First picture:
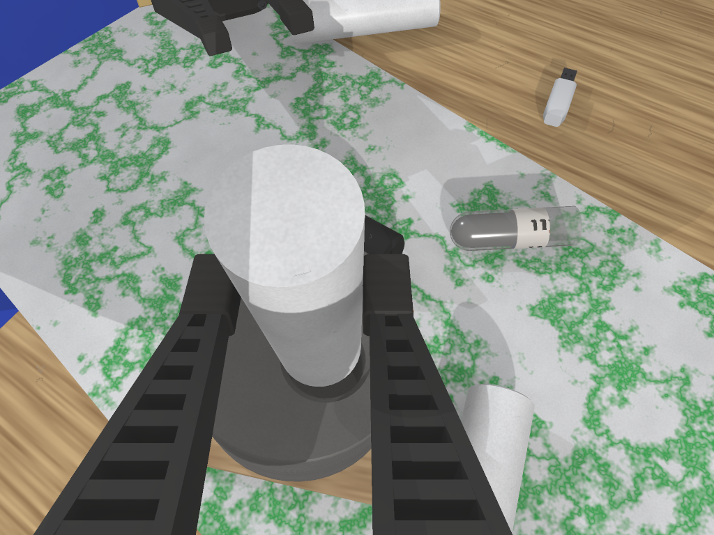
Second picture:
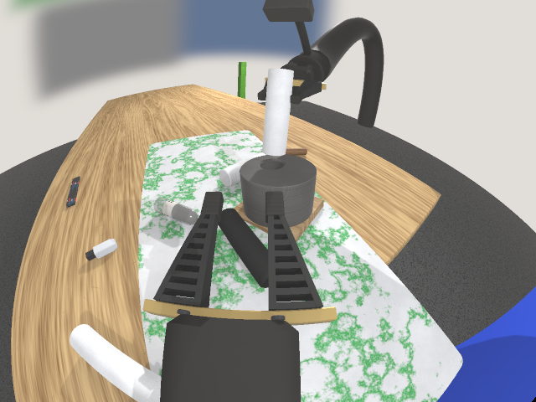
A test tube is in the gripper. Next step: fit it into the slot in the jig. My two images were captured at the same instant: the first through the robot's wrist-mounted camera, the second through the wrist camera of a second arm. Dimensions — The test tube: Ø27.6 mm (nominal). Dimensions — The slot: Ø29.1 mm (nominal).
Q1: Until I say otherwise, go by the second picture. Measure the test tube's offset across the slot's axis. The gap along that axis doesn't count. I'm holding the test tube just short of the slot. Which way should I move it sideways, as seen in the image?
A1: Left.

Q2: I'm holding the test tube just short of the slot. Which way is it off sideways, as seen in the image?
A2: Right.

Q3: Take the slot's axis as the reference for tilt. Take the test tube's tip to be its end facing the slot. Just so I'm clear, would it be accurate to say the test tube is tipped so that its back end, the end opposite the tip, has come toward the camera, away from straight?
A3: No

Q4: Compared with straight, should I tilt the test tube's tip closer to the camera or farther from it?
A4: Farther from the camera.

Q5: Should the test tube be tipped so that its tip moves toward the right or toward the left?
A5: Its tip should move toward the right.

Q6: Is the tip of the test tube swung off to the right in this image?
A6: No.
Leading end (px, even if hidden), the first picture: (320, 345)
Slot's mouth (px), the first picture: (326, 356)
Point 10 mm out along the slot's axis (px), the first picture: (326, 347)
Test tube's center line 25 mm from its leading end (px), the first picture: (314, 325)
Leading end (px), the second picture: (273, 152)
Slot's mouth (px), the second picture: (271, 163)
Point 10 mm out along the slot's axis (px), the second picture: (271, 156)
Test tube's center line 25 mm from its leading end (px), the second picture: (275, 132)
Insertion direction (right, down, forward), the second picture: [0.03, 0.84, 0.54]
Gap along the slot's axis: 14 mm
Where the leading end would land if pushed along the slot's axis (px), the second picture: (273, 163)
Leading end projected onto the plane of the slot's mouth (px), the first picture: (319, 359)
